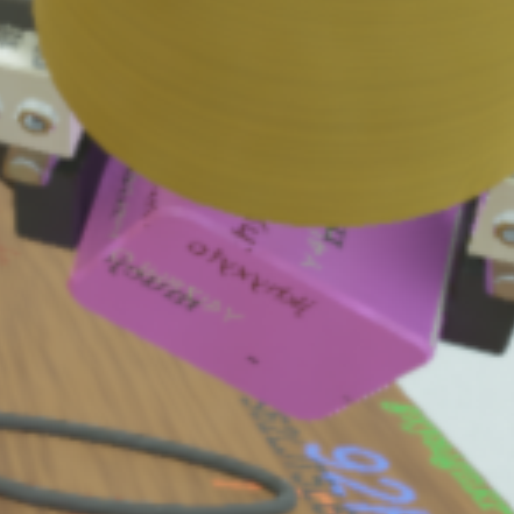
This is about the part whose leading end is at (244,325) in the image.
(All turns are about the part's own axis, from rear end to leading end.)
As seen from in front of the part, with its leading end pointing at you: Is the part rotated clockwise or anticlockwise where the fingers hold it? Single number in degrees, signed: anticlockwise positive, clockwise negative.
-29
